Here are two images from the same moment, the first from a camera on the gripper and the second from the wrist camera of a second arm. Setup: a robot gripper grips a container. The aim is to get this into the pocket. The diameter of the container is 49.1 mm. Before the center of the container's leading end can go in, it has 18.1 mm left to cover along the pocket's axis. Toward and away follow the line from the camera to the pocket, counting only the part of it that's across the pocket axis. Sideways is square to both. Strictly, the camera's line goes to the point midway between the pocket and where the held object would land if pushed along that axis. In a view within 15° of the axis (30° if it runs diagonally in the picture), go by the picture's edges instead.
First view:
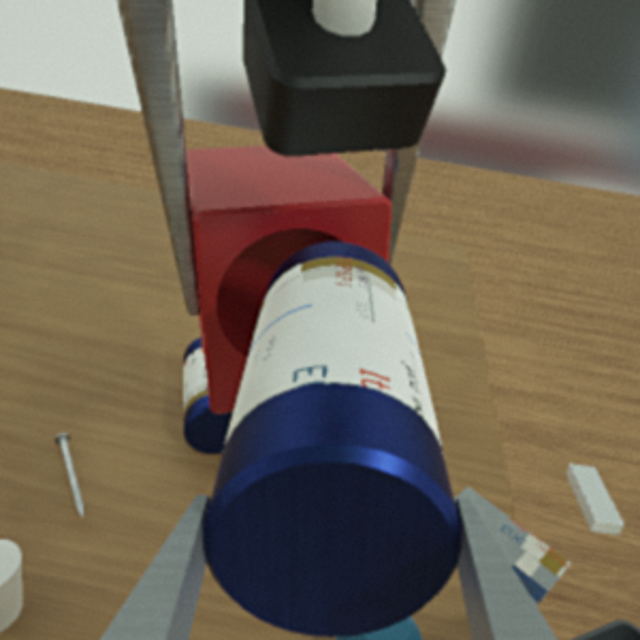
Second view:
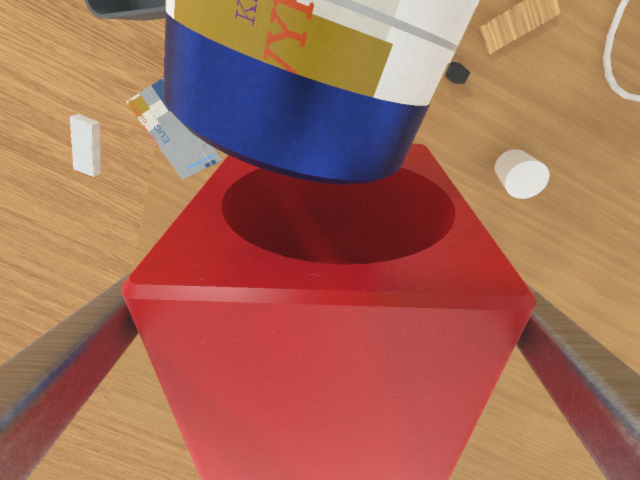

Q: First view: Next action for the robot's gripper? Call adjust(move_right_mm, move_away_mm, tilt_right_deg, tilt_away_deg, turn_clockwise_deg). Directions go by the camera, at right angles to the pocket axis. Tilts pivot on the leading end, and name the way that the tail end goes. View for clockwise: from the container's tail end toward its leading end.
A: adjust(-12.5, 1.5, 14, 8, 0)
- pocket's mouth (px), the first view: (294, 300)
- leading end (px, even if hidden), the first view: (335, 305)
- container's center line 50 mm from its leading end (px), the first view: (334, 391)
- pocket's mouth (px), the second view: (338, 195)
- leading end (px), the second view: (291, 129)
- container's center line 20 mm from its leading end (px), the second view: (317, 24)
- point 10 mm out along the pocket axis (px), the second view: (339, 158)
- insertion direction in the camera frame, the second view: [-0.03, 0.84, 0.54]
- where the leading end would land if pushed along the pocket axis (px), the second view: (293, 205)
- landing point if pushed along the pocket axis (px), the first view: (322, 282)
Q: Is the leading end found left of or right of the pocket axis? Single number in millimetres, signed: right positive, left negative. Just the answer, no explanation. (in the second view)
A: -11.1
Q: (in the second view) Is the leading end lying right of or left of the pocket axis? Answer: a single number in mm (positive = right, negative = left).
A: -11.1
